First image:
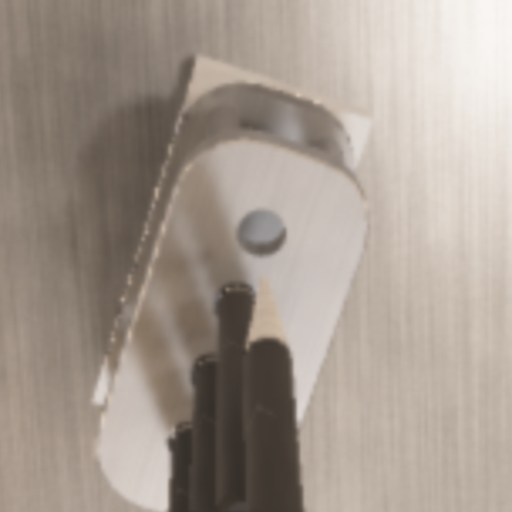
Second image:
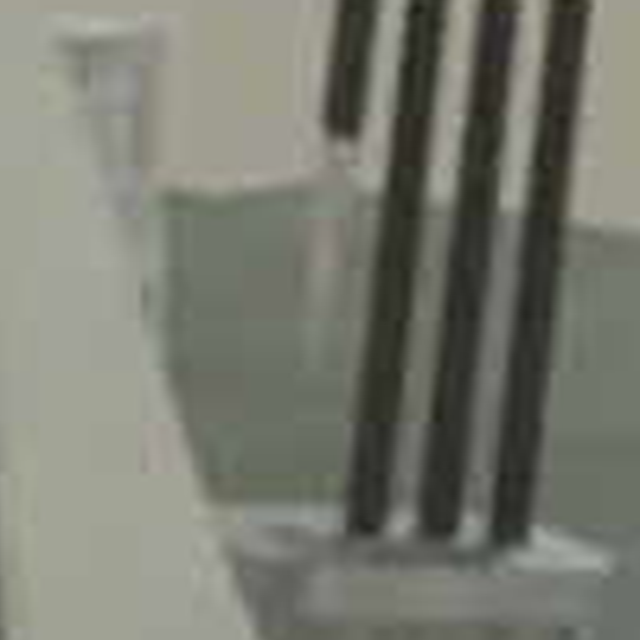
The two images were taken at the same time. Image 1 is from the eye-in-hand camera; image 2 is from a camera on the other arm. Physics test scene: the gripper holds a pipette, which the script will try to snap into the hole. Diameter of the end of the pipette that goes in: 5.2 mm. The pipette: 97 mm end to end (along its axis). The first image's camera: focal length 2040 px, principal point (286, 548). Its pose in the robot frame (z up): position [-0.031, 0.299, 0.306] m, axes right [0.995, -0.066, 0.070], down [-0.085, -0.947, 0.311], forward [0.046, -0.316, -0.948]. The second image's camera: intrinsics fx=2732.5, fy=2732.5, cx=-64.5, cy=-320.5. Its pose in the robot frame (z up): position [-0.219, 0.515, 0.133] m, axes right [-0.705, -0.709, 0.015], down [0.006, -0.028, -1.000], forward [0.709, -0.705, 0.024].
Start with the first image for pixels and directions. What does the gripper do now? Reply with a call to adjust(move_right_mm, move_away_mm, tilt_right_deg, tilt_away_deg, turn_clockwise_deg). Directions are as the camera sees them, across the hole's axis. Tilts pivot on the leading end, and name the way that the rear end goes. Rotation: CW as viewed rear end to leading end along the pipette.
adjust(0.0, -0.5, 0, 0, 0)
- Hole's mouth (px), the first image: (261, 233)
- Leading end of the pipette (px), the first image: (264, 280)
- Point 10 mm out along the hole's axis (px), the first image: (263, 255)
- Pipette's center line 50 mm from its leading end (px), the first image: (271, 430)
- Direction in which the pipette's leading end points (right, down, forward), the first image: [-0.02, -0.42, 0.91]
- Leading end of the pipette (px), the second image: (310, 374)
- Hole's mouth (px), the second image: (288, 533)
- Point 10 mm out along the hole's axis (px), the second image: (299, 448)
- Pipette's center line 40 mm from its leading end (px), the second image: (353, 40)
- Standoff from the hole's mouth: 18.7 mm
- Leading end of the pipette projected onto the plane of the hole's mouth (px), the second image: (291, 533)
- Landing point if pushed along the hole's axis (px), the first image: (261, 236)
